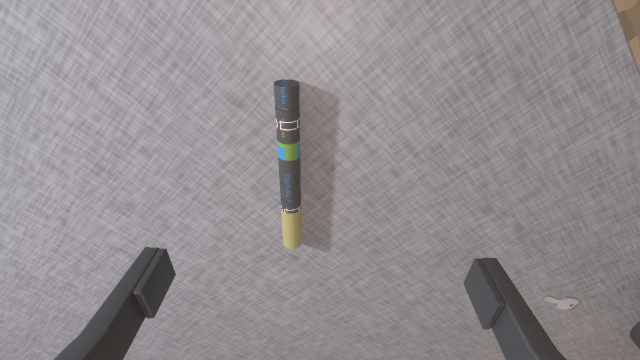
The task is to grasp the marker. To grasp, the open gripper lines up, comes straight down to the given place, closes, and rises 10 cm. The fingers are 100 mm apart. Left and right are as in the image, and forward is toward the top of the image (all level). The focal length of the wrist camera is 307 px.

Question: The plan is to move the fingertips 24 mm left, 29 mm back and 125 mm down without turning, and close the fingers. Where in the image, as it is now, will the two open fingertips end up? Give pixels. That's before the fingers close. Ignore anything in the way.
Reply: (222, 153) and (359, 157)

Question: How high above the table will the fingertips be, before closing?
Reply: 6 mm

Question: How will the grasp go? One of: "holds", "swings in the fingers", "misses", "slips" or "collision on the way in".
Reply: holds
